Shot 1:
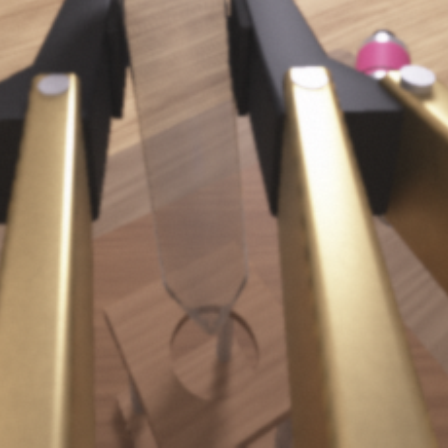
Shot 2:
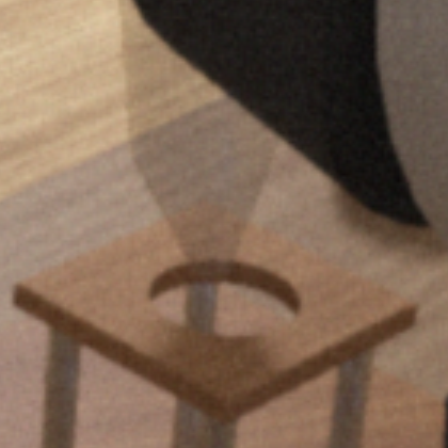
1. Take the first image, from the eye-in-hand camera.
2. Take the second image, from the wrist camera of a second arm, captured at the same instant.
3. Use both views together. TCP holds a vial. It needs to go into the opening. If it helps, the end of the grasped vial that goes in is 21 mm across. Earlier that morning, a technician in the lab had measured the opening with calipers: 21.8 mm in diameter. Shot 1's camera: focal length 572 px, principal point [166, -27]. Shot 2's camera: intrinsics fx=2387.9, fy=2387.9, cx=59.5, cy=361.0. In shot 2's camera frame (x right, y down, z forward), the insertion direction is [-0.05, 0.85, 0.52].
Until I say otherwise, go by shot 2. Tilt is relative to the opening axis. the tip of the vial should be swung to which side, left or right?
left
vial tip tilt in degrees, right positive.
8.7
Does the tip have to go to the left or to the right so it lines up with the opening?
right
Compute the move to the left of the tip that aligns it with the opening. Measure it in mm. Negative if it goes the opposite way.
-2.3
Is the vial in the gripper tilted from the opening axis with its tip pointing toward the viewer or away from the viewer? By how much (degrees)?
7.6° toward
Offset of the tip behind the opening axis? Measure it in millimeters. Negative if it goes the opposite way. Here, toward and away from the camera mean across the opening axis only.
4.3
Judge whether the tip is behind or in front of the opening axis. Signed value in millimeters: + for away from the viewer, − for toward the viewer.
4.3
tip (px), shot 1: [211, 325]
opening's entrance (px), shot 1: [214, 349]
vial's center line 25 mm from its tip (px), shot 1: [202, 251]
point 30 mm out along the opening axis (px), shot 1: [216, 280]
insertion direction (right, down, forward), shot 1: [0.02, 0.85, 0.52]
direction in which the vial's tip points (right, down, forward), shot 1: [0.11, 0.93, 0.36]
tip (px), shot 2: [211, 270]
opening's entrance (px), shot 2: [224, 296]
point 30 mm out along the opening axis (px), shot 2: [244, 107]
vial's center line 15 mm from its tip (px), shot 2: [205, 172]
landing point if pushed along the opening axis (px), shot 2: [210, 280]
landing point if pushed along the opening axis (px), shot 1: [211, 329]
